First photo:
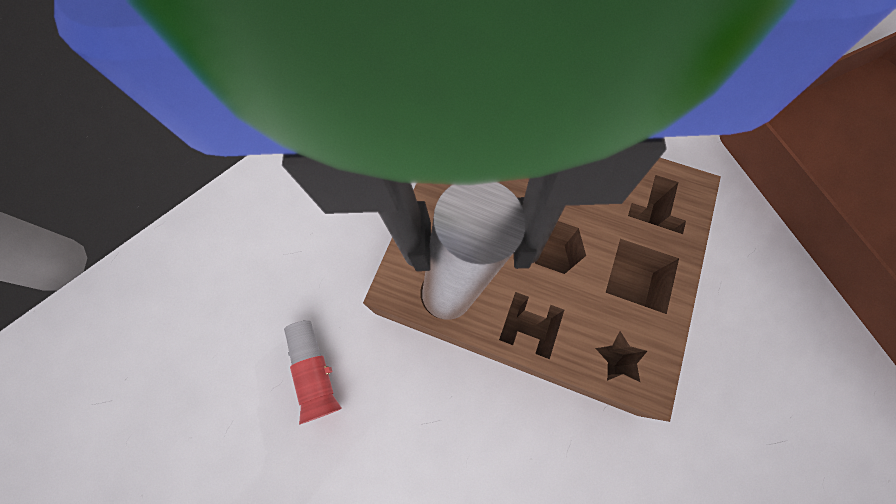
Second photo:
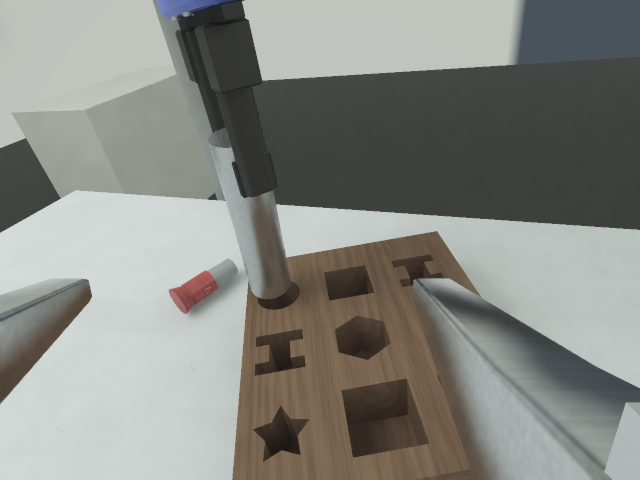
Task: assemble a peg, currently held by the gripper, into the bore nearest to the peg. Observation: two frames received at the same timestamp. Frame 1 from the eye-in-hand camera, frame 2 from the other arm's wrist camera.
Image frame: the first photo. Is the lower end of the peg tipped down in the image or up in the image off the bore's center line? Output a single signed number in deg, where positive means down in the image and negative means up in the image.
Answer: 0

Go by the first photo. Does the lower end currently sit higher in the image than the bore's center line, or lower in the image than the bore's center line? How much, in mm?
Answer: Lower, 3.5 mm

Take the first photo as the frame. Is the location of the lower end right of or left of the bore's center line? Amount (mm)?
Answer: Right, 0.7 mm

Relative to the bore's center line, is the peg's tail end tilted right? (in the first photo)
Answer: Yes

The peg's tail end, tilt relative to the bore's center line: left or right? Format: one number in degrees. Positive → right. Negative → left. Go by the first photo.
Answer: 6
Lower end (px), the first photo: (447, 294)
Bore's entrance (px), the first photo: (446, 292)
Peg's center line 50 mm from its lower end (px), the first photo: (457, 272)
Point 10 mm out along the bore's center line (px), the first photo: (446, 289)
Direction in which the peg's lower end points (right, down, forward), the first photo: [-0.09, 0.30, 0.95]
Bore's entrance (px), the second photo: (278, 294)
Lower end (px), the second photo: (271, 283)
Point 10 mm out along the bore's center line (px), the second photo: (275, 284)
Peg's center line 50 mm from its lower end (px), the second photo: (257, 229)
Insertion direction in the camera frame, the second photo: [0.13, 0.82, 0.55]
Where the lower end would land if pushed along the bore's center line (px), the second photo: (274, 296)
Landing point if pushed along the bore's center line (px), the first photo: (447, 298)
